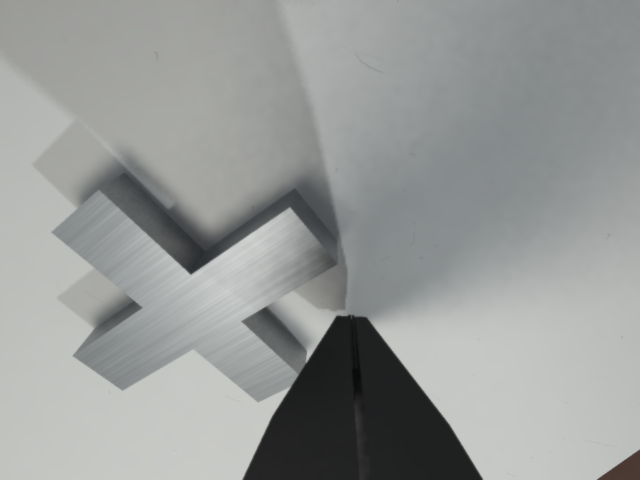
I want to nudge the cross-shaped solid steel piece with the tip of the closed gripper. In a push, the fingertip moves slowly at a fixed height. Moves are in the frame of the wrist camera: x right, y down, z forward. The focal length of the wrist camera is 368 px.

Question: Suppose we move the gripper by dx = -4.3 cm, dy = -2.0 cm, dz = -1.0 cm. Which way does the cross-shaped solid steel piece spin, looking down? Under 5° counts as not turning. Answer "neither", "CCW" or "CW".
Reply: CCW

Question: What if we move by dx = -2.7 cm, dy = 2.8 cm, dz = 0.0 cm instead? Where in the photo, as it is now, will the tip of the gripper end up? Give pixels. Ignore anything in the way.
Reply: [277, 407]

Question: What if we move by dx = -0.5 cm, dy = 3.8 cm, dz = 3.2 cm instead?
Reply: [332, 398]
